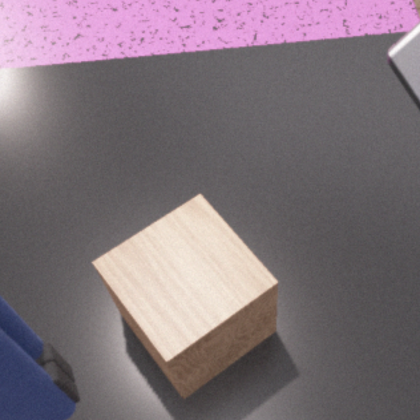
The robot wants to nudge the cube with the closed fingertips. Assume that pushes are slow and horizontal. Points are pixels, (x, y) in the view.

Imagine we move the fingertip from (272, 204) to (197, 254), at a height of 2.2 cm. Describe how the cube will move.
It slides, and turns counterclockwise by about 20° (seen from above).
